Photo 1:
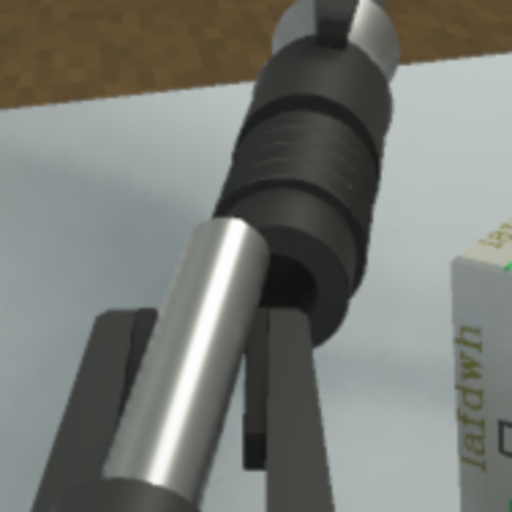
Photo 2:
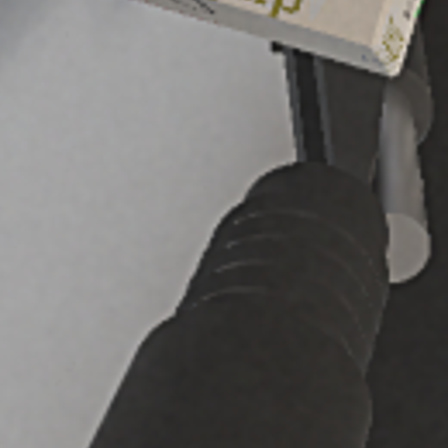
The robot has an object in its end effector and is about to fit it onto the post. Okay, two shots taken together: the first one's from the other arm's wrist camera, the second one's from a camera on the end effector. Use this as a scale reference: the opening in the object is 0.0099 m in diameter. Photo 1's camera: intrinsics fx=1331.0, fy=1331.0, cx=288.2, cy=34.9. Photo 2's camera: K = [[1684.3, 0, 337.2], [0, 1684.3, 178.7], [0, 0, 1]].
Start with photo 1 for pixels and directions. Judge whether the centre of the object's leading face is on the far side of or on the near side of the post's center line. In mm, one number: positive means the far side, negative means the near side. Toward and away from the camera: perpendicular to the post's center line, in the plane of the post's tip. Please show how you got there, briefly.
Photo 1: leading end at (275,292), post at (227,252)
Photo 2: leading end at (314,229), post at (389,248)
Let g be the gap along the axis, d the offset away from photo 1's camera, and s the offset to the right in photo 1
s ≈ 6.3 mm
In photo 1 it looks -2.6 mm out along the axis: 0.65 g - 0.76 d + 0.03 s = -2.6
In photo 2 it looks -8.2 mm across the axis (right is positive): -1.0 d - 0.04 s = -8.2
Solving: g = 5.0 mm, d = 7.9 mm
Answer: 7.9
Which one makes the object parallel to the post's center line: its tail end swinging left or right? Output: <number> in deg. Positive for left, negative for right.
0
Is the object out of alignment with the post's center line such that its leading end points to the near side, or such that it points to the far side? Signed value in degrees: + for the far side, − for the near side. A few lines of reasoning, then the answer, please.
Leading end at (275,292)
50 mm back along its center line: (317,122)
If it were straight, that would be at (333,68)
The difference has a component of 53.7 px to the far side
At about 5.7 px/mm, that's 53.7 / 5.7 = 9.4 mm
Its tail end leans asin(9.4 / 50) = 11° that way, so its leading end points to the near side
Answer: -11
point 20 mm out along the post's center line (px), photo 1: (261,148)
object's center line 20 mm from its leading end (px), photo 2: (277,326)
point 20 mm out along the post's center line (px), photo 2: (397,341)
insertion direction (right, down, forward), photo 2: [-0.01, -0.45, 0.89]
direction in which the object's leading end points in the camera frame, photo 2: [0.17, -0.46, 0.87]
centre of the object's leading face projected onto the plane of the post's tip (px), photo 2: (313,208)
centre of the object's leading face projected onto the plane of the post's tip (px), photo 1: (267,322)
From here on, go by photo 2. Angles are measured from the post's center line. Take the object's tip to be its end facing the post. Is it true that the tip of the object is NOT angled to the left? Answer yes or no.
yes
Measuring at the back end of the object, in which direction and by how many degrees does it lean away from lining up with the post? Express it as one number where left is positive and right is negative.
+11°
